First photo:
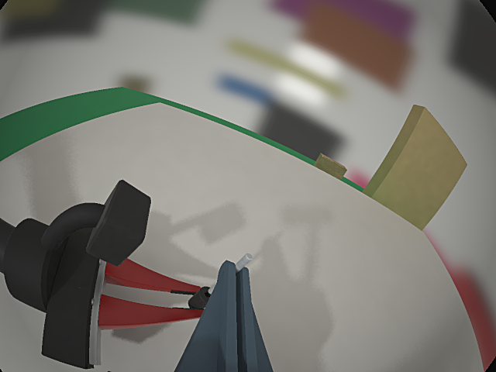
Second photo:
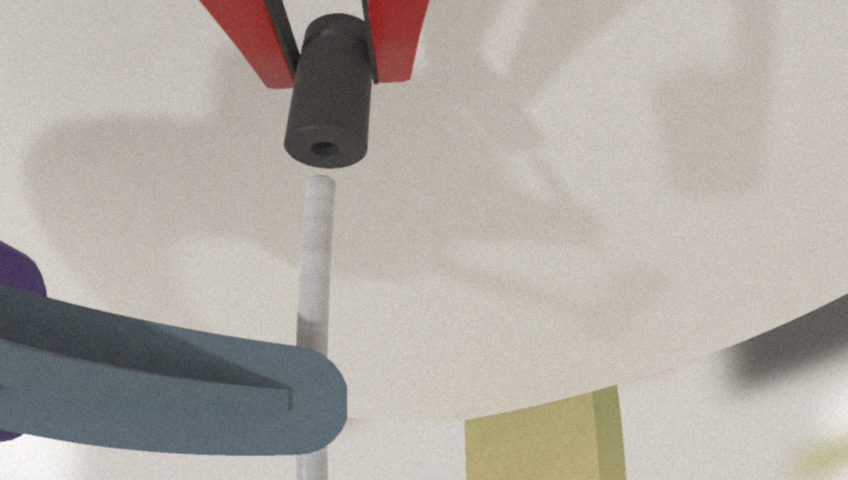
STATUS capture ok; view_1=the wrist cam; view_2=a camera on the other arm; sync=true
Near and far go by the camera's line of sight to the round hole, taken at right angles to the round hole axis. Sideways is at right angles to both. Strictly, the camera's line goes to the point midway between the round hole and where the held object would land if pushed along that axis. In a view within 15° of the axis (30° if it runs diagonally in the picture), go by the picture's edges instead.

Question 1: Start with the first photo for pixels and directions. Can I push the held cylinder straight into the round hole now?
Yes. It's lined up and straight, so guide it straight in.
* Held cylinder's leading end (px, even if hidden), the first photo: x=210, y=291
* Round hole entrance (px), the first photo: x=207, y=294
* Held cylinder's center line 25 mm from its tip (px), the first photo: x=225, y=278
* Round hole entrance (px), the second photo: x=325, y=150
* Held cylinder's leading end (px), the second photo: x=322, y=180
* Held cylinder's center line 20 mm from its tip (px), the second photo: x=313, y=297
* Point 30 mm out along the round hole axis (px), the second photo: x=312, y=324
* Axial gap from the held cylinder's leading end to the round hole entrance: 5.8 mm
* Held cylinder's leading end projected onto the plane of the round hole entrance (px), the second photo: x=325, y=150
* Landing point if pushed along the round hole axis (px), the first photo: x=207, y=294
